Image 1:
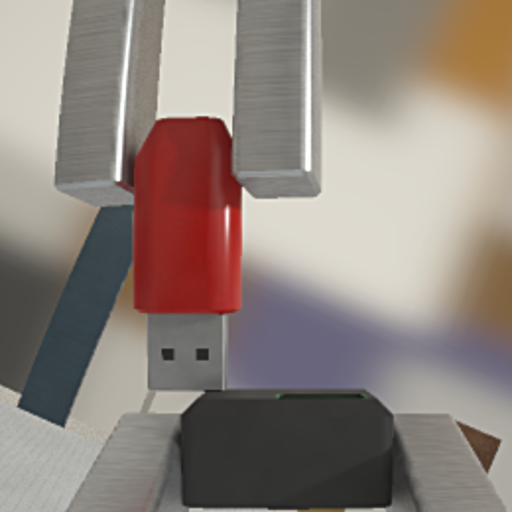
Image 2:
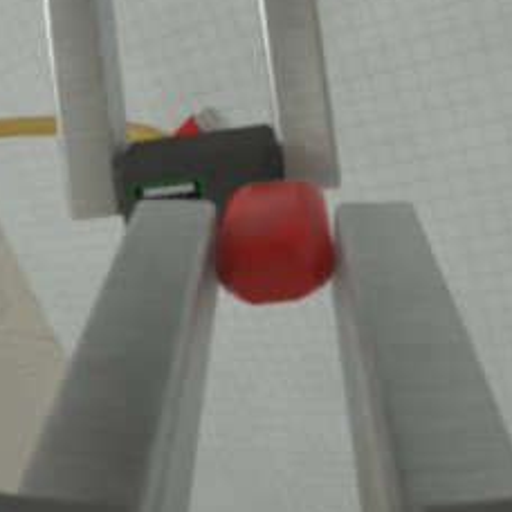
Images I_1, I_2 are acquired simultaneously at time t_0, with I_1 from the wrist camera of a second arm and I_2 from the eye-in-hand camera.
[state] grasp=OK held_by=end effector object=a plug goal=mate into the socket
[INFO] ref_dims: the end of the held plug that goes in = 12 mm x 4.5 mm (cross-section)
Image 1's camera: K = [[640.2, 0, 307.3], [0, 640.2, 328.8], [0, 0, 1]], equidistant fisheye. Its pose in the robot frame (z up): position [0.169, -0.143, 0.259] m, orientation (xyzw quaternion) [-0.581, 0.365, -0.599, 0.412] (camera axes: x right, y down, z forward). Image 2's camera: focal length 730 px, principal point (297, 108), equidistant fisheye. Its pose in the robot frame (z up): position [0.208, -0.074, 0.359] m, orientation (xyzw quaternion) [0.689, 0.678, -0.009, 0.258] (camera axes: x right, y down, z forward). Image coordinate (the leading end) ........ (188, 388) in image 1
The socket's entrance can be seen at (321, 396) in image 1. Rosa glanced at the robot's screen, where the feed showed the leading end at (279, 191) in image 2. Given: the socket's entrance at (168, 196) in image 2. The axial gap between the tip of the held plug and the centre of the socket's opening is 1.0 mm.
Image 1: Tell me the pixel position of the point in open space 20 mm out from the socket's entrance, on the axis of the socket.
(322, 265)
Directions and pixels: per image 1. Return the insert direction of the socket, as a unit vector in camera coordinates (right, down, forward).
[0.00, 1.00, 0.00]
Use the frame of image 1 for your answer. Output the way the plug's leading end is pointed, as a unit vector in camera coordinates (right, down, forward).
[-0.01, 0.99, 0.10]
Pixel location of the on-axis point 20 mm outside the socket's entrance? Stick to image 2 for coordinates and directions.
(151, 243)
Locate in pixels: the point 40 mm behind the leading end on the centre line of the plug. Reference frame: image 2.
(273, 276)
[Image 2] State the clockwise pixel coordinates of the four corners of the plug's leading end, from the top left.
(245, 183), (310, 175), (312, 199), (248, 206)
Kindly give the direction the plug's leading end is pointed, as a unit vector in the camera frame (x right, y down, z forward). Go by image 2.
[-0.01, -0.17, 0.99]
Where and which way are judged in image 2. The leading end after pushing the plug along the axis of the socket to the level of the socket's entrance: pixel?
(279, 189)
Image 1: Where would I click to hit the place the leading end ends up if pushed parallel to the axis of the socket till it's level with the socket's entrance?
(188, 394)
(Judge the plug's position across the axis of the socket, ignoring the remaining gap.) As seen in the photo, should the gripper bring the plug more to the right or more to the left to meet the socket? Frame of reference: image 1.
It should bring it more to the right.
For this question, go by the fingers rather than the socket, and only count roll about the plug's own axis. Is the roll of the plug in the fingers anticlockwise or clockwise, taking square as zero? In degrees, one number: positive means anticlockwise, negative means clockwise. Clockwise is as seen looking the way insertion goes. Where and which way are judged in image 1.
+7.7
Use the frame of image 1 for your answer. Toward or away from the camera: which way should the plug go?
Toward the camera
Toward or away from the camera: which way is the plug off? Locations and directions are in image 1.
Away from the camera
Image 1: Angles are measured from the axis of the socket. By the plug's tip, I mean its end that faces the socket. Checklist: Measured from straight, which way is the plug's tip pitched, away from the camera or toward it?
The tip is pitched 6.2° away from the camera.
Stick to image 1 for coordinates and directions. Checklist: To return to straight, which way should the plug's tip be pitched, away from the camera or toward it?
The tip should be pitched 6.2° toward the camera.
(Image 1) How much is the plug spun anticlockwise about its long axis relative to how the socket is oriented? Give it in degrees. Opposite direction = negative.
-0.7
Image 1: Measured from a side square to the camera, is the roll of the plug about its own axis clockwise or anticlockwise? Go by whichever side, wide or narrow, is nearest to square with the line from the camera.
clockwise
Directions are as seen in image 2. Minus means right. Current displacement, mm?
-20.0 mm
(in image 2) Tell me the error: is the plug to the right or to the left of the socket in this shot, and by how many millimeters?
To the right, 20.0 millimeters
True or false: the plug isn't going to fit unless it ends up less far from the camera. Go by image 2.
False
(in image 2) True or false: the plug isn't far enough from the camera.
True
